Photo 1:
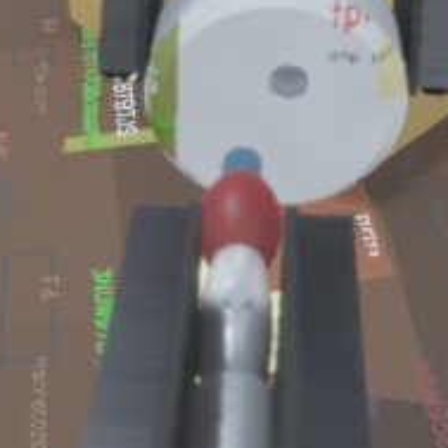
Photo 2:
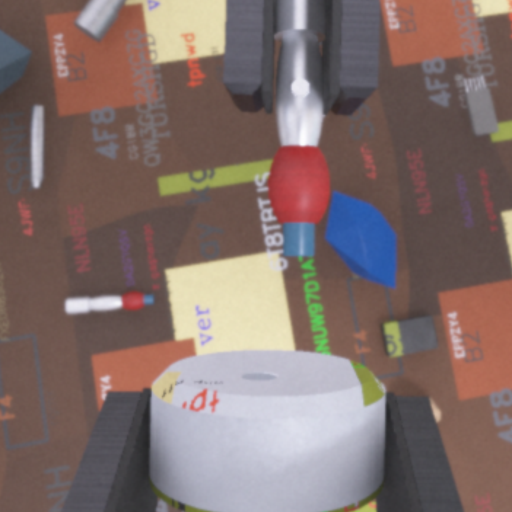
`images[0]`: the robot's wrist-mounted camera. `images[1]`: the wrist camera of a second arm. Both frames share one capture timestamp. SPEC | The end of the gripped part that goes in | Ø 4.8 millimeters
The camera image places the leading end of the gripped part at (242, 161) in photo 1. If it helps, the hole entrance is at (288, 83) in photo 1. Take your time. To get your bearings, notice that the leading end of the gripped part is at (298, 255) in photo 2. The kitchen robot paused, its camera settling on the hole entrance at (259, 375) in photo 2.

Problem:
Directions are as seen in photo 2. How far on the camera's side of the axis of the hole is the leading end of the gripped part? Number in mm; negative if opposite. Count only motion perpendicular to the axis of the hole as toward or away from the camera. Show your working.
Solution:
Photo 2: tip at (298, 255), hole at (259, 375)
Photo 1: tip at (242, 161), hole at (288, 83)
Let g be the gap along the axis, d the offset away from photo 2's camera, and s the offset to the right in photo 2
s ≈ 5.6 mm
In photo 2 it looks 17.7 mm out along the axis: 0.97 g + 0.23 d - 0.01 s = 17.7
In photo 1 it looks 9.3 mm out along the axis: 0.54 g + 0.84 d - 0.05 s = 9.3
Solving: g = 18.4 mm, d = -0.4 mm
So: 0.4

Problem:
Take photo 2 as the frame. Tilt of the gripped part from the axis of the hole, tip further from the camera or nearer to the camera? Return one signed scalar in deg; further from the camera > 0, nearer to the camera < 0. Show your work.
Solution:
If it were straight, the gripped part would be seen about 87° from end-on
It's seen about 89° from end-on
Its back end leans 89 - 87 = 2° further from the camera, so its tip points nearer to the camera
So: -2

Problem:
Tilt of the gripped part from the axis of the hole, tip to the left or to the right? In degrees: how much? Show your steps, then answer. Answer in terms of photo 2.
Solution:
Tip at (298, 255)
30 mm back along its center line: (299, 61)
If it were straight, that would be at (302, 59)
The difference has a component of 2.4 px to the left
At about 6.49 px/mm, that's 2.4 / 6.49 = 0.4 mm
Its back end leans asin(0.4 / 30) = 1° that way, so its tip points to the right
So: 1° right

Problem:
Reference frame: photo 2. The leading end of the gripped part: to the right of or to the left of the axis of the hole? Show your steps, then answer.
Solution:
Tip at (298, 255), hole at (259, 375)
Gap along the axis ≈ 18.3 mm
Pushed straight in, it lands at (295, 377)
Its miss has a component of 36.9 px to the right
Scale that way ≈ 6.64 px/mm
Offset = 36.9 / 6.64 = 5.6 mm
So: right

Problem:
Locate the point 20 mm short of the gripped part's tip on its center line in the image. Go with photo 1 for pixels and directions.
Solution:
(237, 288)

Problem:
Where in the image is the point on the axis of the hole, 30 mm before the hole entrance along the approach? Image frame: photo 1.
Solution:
(288, 233)

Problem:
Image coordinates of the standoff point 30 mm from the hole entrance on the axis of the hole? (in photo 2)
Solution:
(263, 178)

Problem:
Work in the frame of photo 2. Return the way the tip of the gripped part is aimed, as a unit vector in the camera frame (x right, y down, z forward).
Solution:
[-0.01, 1.00, -0.08]

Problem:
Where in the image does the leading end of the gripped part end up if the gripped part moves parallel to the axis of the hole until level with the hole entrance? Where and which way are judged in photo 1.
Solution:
(247, 78)

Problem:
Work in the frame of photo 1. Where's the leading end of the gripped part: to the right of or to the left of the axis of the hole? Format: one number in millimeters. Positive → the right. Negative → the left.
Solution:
-5.5

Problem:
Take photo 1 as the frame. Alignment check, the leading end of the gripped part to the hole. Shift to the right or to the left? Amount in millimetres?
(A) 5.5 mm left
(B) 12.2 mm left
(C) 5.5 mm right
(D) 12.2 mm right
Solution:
C
